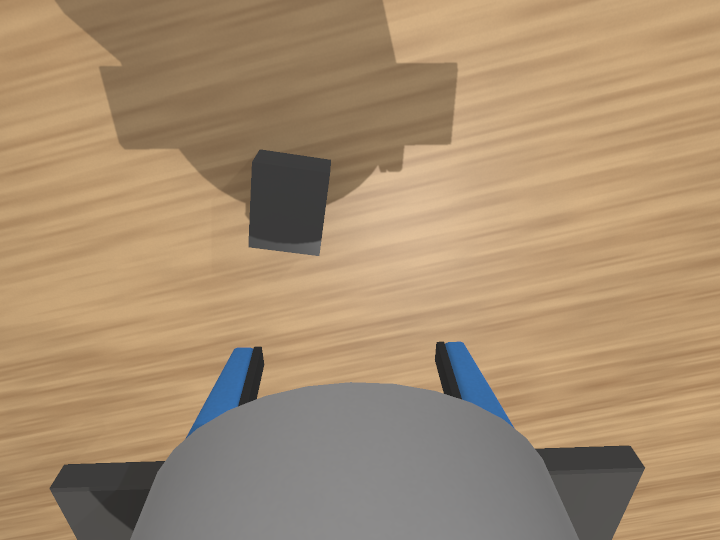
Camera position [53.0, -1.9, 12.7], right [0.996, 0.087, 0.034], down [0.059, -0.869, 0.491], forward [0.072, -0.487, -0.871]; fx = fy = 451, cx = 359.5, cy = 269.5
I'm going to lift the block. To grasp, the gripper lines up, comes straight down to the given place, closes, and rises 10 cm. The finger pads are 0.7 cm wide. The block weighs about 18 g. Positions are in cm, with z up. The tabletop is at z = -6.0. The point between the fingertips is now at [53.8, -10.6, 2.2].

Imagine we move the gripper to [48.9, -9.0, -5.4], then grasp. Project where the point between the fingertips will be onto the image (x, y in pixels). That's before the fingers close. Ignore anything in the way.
[234, 201]

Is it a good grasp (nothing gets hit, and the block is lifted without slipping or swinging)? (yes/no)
no

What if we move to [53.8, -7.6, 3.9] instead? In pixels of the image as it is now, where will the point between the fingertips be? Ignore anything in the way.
[360, 300]

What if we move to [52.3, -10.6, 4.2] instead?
[294, 400]

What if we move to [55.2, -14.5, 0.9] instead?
[378, 416]

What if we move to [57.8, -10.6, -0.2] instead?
[462, 312]

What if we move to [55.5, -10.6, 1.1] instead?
[401, 332]

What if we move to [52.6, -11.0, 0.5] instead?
[311, 327]

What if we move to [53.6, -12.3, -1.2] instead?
[340, 329]

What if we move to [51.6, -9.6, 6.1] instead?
[249, 435]
